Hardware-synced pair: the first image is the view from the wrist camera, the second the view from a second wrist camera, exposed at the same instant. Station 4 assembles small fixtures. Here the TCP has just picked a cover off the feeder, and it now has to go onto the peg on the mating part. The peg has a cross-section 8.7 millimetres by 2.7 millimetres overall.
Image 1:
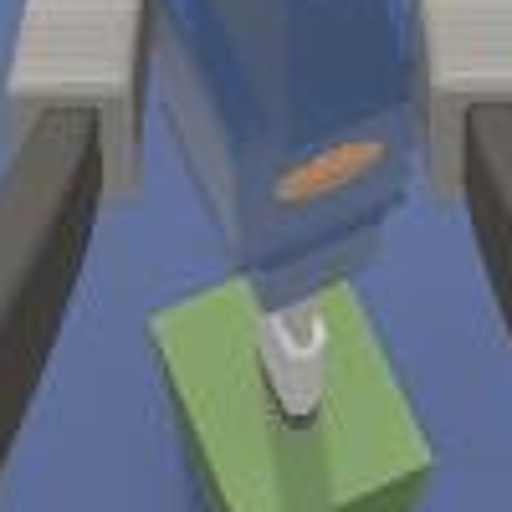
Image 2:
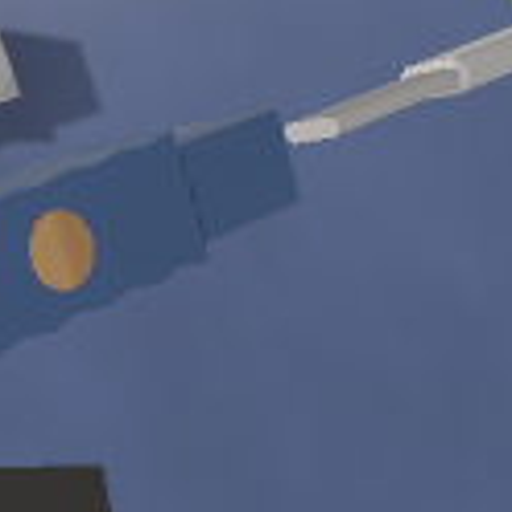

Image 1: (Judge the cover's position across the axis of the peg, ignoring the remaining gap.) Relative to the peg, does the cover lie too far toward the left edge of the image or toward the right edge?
It lies too far toward the left edge.

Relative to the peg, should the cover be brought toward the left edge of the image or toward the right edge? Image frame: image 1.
It should be brought toward the right edge.

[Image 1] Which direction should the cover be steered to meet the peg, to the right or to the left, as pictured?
It should be steered to the right.

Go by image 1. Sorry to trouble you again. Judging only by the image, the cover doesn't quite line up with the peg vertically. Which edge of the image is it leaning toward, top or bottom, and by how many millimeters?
Top, 1.0 mm

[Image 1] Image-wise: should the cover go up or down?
Down

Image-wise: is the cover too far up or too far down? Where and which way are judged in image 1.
Too far up
